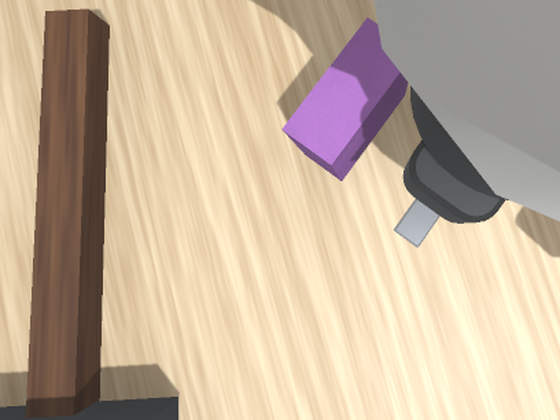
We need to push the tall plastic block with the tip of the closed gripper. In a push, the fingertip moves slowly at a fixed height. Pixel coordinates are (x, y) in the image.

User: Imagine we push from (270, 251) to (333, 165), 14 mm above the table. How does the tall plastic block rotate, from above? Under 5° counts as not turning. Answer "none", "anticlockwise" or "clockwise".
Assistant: none
